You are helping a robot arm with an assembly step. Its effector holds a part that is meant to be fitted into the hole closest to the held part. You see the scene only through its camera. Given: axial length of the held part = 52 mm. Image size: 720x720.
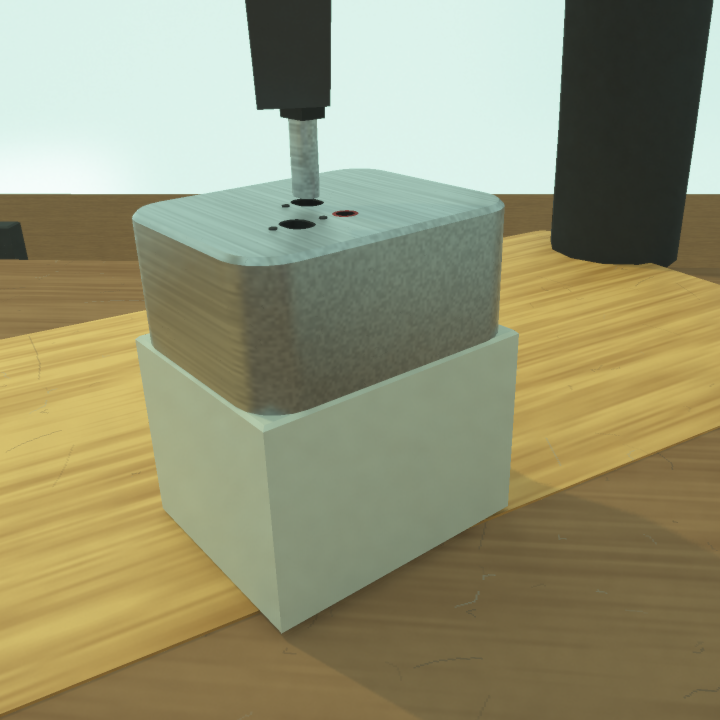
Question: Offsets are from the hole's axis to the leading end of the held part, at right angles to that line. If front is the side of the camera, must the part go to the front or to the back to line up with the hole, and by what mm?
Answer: To the back, 4 mm.
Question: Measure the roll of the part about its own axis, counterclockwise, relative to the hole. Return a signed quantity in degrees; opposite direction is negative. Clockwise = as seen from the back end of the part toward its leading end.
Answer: 0
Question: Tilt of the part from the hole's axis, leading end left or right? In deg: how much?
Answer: 0 degrees
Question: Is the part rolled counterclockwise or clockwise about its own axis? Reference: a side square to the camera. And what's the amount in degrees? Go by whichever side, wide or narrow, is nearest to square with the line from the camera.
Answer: 34 degrees counterclockwise
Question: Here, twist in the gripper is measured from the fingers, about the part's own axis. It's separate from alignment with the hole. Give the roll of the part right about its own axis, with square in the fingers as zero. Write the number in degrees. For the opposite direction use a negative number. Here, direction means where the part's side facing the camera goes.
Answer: 31
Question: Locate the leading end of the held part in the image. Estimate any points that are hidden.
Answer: [306, 195]
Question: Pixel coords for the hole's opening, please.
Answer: [307, 202]
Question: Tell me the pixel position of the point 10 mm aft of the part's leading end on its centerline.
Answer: [304, 154]
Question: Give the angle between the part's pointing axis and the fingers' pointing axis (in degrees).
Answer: 1
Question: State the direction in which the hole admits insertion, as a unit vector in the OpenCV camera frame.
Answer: [0.03, 0.91, 0.42]
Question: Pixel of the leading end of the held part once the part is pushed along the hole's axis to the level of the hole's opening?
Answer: [306, 206]
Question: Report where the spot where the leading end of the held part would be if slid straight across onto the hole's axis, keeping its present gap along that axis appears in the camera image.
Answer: [306, 192]
